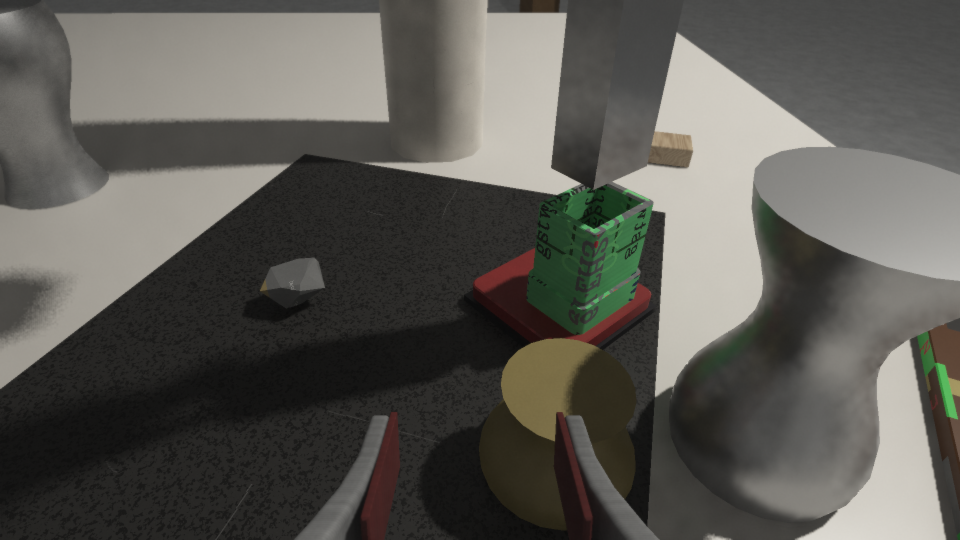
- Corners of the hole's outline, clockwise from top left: (551, 204), (600, 180), (642, 201), (593, 227)
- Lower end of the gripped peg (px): (599, 167)
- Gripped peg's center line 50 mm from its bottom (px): (619, 40)
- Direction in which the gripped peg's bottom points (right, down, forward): [-0.01, 0.79, 0.61]
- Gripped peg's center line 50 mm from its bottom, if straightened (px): (620, 41)
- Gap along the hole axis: 21 mm
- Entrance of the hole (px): (597, 202)
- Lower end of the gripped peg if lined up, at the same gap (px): (604, 160)
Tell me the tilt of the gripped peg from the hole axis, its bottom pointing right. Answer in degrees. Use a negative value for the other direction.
0
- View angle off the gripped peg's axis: 64 degrees
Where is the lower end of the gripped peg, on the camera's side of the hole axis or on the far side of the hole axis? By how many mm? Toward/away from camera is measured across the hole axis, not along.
Camera's side, 7 mm
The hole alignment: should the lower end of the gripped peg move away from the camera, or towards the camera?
Away
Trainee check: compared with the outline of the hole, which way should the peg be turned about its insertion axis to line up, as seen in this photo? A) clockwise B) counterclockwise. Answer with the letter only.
B
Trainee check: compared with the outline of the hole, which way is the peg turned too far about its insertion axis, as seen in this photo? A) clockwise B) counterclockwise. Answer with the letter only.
A
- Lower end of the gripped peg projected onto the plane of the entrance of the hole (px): (591, 210)
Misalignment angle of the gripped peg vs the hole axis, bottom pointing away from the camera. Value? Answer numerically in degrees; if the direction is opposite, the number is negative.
0
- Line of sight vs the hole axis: 60 degrees
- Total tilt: 0 degrees
